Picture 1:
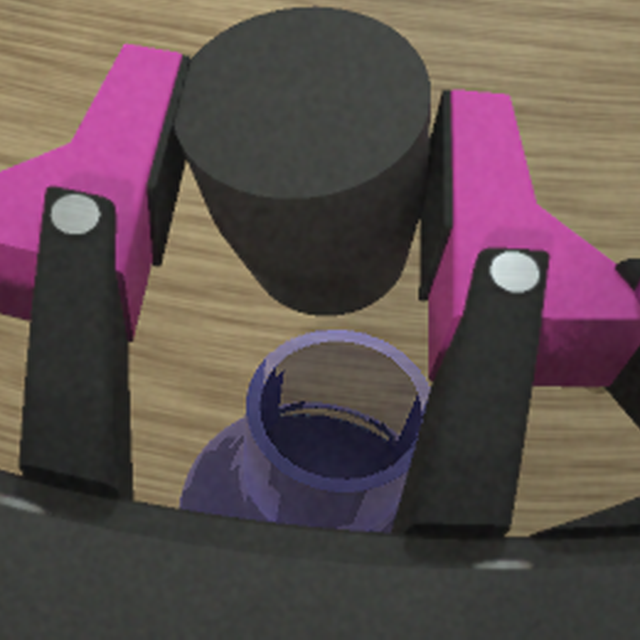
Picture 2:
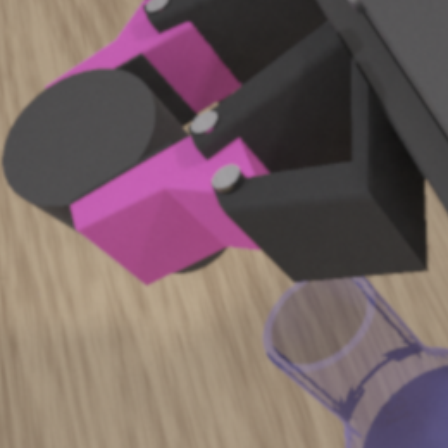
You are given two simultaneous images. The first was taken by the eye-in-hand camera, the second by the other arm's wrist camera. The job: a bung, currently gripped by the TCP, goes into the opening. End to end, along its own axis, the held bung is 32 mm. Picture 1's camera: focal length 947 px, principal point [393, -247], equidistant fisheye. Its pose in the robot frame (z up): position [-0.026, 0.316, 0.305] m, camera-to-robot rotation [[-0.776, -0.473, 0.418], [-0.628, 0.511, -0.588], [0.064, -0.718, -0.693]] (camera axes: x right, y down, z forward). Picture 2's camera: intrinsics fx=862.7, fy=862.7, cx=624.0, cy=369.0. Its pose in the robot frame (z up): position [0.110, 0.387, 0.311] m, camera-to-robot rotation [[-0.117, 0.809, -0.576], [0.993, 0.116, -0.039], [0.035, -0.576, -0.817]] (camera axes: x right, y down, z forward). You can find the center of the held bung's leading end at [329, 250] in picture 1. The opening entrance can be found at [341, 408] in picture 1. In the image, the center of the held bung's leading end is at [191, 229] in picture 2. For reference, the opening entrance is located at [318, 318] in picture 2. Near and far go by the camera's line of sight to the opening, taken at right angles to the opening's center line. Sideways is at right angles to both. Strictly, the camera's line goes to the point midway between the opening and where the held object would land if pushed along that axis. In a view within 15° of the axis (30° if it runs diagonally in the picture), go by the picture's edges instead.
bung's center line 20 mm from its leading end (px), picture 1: [312, 159]
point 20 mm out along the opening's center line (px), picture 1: [354, 359]
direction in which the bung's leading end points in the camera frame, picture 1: [0.05, 0.88, 0.47]
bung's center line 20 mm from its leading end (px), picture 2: [124, 173]
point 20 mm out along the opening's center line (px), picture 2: [271, 272]
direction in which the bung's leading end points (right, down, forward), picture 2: [0.14, 0.35, 0.92]
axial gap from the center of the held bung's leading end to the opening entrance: 45.2 mm
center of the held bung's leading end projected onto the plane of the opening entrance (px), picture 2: [313, 342]
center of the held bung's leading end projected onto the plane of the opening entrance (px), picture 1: [305, 385]

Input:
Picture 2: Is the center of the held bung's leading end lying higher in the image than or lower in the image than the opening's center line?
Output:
lower

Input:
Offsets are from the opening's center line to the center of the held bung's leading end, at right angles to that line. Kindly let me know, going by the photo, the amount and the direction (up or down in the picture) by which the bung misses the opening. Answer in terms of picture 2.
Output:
Down, 5.2 mm

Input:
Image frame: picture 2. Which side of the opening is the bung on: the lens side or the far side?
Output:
the lens side

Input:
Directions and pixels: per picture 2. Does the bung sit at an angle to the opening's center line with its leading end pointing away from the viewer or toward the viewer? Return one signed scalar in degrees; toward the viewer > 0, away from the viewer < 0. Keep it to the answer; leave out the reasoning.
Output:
-11
